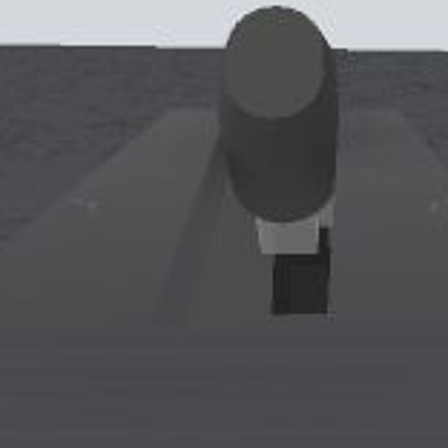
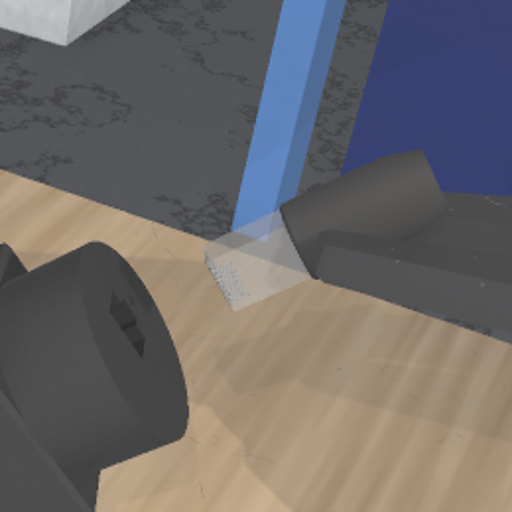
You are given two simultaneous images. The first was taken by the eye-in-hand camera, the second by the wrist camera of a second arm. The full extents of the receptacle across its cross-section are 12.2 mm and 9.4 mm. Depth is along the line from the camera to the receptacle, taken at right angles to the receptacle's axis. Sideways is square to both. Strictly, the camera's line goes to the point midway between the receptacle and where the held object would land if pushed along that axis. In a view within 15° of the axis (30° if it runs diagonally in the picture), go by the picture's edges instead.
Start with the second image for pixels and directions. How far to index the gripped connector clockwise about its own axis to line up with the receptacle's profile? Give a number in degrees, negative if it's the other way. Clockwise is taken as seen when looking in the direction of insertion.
0
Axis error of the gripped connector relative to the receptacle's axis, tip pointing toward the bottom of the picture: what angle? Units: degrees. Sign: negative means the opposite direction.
0
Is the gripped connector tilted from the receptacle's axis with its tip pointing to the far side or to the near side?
Near side
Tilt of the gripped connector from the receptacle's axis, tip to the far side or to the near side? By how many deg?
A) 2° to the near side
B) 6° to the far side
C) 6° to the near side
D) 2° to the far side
C
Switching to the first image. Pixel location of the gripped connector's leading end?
(290, 206)
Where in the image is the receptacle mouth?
(300, 268)
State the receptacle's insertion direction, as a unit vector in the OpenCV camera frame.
[0.10, 0.56, 0.82]
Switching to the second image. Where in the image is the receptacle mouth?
(127, 325)
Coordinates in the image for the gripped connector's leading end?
(217, 278)
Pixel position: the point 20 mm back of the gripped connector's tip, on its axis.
(323, 230)
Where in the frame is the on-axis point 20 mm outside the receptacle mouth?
(224, 282)
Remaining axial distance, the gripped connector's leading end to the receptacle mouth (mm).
19 mm
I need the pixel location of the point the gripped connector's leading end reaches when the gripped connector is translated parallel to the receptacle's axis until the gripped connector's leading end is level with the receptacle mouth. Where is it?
(126, 319)
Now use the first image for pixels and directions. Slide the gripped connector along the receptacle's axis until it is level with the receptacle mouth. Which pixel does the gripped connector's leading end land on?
(311, 264)
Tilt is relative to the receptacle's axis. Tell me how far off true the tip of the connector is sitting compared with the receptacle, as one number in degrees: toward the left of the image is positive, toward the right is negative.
5°
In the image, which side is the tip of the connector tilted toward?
Left
